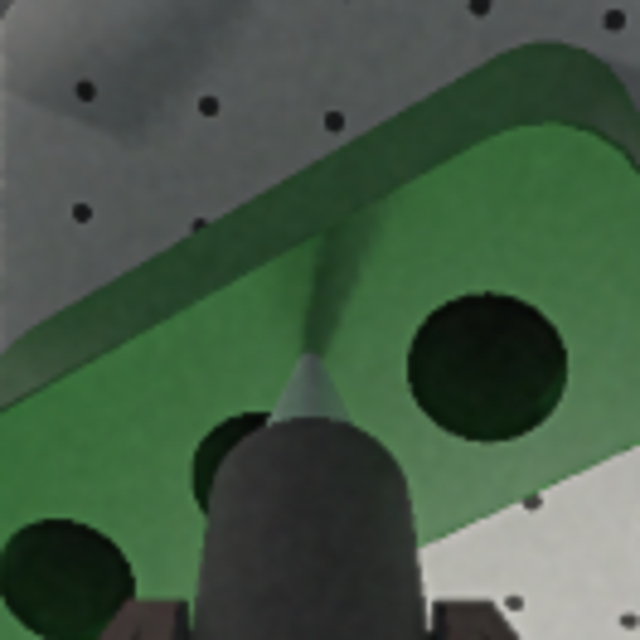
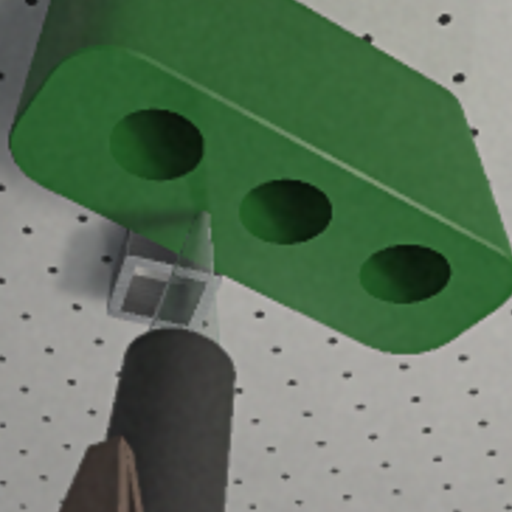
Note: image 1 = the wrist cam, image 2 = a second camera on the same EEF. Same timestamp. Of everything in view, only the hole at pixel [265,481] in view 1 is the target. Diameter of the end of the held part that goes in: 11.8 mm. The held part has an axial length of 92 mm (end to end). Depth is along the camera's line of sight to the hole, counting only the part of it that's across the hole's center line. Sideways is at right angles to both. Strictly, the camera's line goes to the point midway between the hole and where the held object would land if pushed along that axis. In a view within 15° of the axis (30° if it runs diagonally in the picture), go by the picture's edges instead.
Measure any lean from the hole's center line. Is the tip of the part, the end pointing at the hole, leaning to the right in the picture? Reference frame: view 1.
No

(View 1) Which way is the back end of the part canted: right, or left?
It's canted right.

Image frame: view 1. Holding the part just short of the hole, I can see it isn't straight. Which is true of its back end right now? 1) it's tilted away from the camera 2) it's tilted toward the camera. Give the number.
2

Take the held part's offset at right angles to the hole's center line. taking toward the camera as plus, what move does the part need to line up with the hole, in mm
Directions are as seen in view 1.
-14.0 mm

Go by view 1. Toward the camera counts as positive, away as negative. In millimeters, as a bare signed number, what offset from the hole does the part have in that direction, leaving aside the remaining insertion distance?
14.0
